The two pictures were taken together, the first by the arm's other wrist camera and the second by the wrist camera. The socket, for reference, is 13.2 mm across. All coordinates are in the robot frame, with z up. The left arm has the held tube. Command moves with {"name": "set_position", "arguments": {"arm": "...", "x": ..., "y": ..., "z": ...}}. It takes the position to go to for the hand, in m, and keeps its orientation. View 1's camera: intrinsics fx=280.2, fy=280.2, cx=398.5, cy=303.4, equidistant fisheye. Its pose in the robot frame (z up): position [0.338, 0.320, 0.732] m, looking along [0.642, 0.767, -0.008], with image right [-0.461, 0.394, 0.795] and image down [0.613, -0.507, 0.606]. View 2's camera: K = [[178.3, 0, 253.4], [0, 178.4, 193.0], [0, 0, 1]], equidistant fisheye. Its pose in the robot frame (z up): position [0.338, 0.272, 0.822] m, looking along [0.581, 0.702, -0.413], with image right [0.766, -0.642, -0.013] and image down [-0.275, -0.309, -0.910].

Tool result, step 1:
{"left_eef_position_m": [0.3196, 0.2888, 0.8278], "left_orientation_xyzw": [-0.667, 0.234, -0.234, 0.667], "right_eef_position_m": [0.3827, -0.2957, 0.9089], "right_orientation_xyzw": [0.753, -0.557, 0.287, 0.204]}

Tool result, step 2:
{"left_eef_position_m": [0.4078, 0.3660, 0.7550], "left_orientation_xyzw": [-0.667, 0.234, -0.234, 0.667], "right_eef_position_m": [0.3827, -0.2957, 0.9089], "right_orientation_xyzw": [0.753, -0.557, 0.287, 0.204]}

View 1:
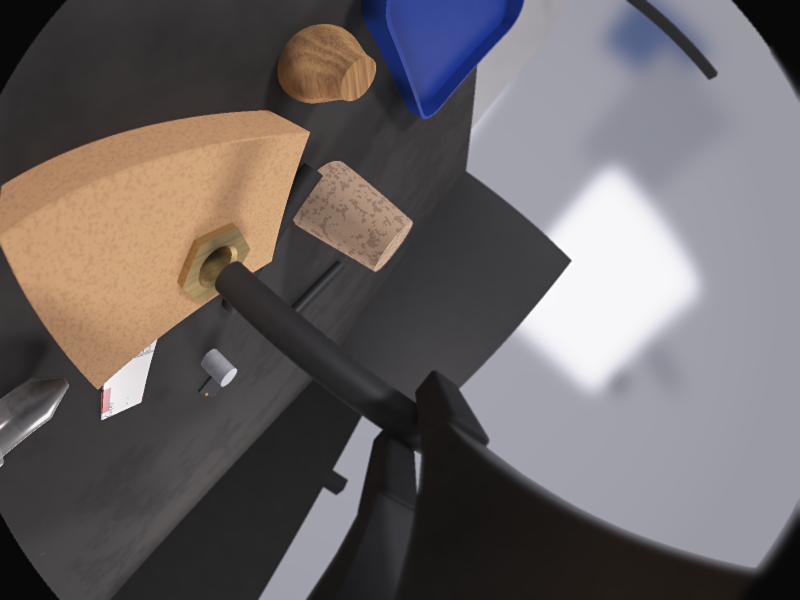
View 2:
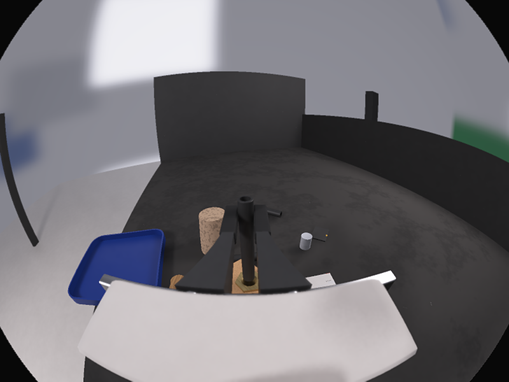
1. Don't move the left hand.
{"name": "set_position", "arguments": {"arm": "left", "x": 0.4078, "y": 0.3660, "z": 0.7550}}
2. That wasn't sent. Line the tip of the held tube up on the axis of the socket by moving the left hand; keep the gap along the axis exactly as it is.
{"name": "set_position", "arguments": {"arm": "left", "x": 0.4082, "y": 0.3661, "z": 0.7550}}
